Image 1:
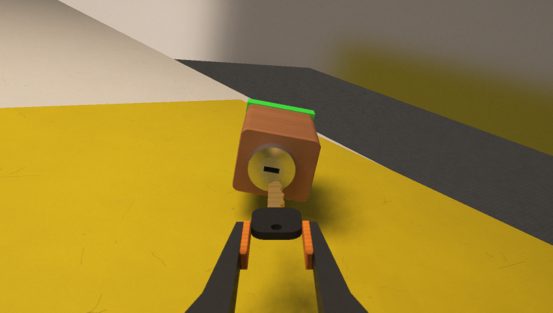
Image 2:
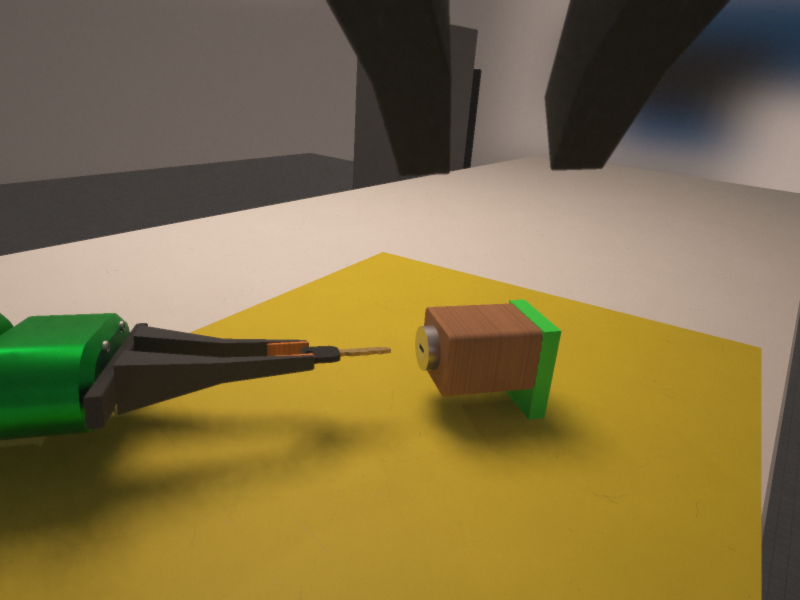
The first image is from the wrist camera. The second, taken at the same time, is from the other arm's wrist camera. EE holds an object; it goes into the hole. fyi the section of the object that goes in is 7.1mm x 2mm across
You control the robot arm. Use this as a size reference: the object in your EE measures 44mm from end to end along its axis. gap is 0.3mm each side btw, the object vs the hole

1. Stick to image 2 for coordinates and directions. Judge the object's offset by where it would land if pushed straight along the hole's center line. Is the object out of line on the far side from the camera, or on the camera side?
On the camera side, 2.5 mm.
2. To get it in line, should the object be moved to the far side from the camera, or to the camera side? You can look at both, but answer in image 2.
To the far side from the camera, 2.5 mm.
